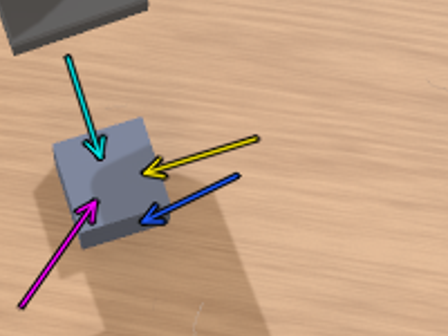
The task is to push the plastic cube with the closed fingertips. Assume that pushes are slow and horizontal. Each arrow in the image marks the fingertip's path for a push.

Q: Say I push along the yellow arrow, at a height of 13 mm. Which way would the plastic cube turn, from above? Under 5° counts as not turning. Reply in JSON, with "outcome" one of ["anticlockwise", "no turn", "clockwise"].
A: {"outcome": "no turn"}
